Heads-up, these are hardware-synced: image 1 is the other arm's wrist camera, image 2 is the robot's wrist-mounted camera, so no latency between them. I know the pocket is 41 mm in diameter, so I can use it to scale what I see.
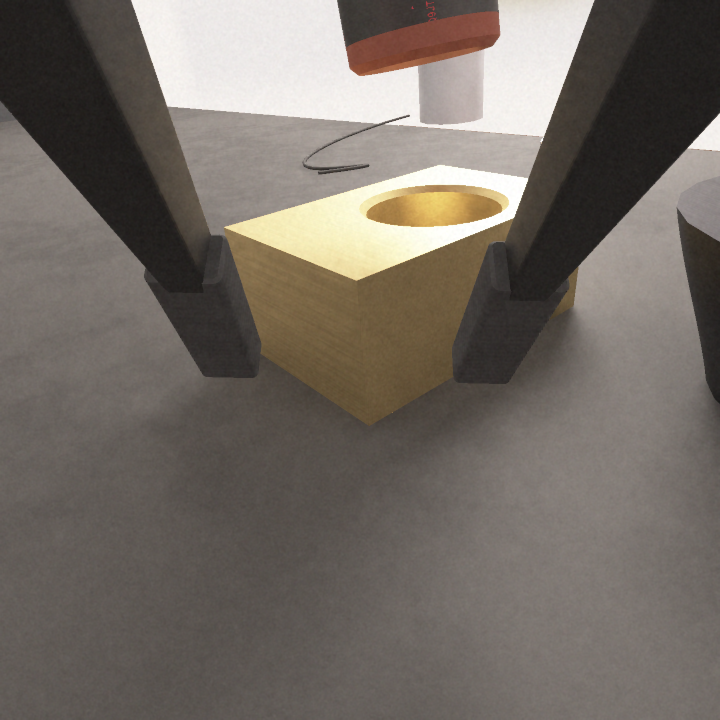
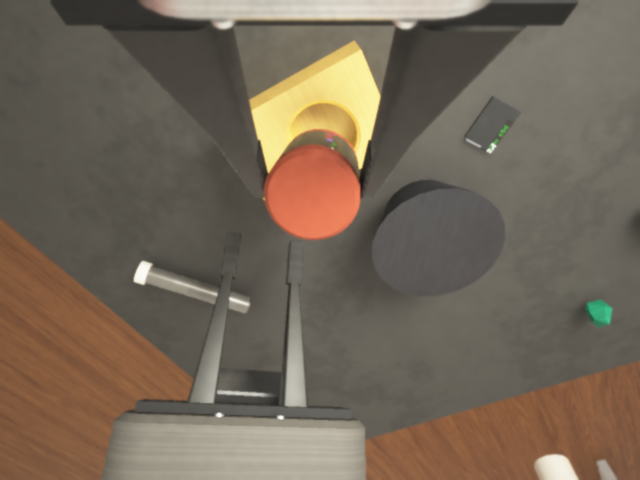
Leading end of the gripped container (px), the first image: (424, 61)
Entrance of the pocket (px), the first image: (433, 203)
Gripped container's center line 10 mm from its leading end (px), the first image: (418, 18)
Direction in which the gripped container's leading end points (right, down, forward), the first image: [0.19, 0.90, 0.40]
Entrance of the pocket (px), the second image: (323, 138)
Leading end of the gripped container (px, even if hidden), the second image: (319, 167)
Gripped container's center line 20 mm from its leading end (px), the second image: (316, 179)
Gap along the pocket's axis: 38.5 mm
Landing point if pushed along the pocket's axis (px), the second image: (319, 141)
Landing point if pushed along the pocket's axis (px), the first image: (426, 205)
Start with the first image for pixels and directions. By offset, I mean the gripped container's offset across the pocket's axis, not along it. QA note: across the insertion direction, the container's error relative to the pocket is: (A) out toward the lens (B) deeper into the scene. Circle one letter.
A
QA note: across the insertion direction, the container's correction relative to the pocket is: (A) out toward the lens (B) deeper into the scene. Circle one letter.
B
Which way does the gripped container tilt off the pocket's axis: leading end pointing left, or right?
Right
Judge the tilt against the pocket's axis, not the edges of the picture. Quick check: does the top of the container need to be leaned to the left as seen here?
No.
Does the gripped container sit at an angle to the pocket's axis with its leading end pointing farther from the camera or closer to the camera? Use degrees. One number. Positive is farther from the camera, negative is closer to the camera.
-6
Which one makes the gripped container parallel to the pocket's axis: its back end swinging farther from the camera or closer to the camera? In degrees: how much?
6° closer
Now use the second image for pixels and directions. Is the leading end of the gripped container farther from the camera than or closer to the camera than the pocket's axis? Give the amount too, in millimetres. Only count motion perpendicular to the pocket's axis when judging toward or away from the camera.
1.6 mm farther
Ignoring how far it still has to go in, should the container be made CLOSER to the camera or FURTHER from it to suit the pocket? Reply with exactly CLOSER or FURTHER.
CLOSER
